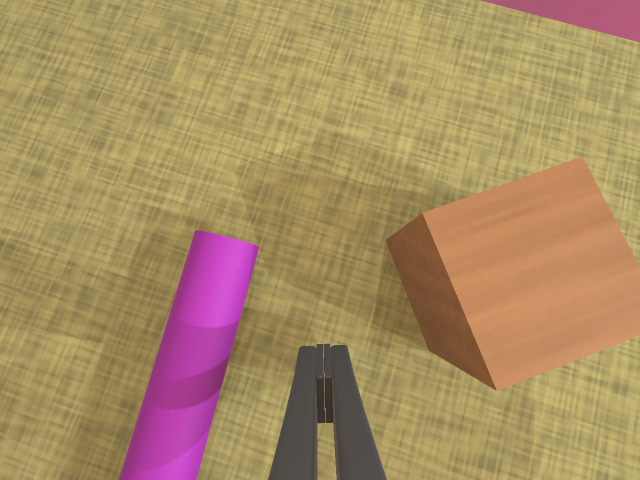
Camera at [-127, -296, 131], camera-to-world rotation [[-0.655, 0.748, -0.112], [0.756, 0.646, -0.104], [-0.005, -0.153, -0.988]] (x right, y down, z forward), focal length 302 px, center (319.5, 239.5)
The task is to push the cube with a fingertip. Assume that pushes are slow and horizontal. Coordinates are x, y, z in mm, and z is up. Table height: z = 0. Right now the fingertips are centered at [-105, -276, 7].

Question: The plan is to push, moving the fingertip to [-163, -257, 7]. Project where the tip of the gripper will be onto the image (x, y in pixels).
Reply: [452, 283]

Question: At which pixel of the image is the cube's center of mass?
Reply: [491, 271]

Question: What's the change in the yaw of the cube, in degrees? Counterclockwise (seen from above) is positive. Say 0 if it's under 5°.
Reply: 0

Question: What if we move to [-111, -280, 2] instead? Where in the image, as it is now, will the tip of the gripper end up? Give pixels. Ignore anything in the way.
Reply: [326, 341]
